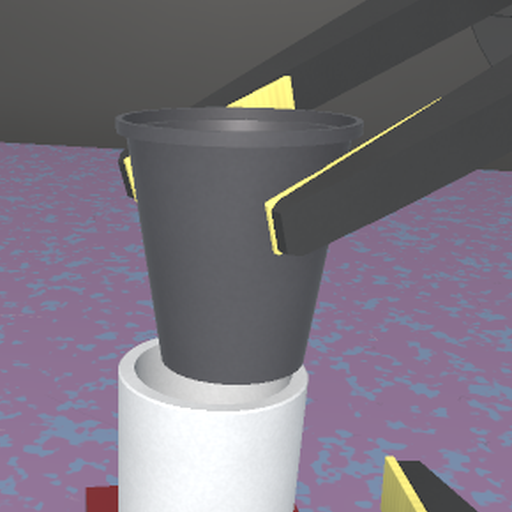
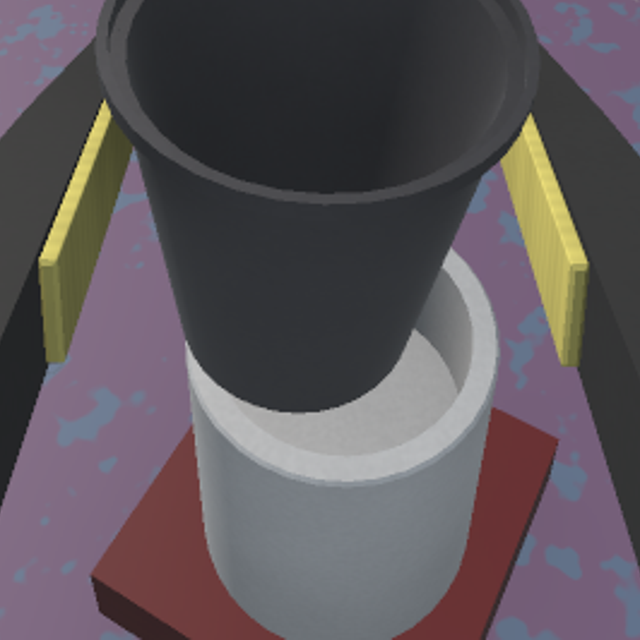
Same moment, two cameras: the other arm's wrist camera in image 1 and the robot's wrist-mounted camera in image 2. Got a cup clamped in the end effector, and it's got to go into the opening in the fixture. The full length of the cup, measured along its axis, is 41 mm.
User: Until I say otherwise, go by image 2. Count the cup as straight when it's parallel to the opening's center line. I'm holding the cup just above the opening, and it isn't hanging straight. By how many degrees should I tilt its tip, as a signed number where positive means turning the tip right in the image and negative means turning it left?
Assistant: 3°
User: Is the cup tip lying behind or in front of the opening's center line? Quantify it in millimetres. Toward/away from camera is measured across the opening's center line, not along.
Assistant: 0.1 mm behind
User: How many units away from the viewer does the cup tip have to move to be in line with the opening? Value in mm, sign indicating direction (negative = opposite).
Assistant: -0.1
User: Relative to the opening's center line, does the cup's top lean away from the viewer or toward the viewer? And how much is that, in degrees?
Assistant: 0 degrees
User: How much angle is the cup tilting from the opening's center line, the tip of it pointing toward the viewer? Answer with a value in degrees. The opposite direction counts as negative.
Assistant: 0
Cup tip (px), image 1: (232, 356)
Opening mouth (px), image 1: (213, 368)
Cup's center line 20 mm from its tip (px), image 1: (235, 247)
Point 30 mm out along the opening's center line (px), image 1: (222, 208)
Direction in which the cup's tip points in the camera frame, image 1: [-0.01, 0.92, 0.39]
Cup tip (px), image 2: (296, 304)
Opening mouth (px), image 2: (342, 329)
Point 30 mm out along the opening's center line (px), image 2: (349, 148)
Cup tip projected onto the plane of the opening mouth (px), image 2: (296, 327)
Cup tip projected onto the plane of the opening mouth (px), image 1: (230, 378)
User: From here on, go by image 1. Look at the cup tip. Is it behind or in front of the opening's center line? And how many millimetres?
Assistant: 4.0 mm in front
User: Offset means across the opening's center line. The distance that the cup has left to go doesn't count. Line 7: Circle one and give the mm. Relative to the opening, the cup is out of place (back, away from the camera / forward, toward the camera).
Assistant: Forward, toward the camera, 4.0 mm
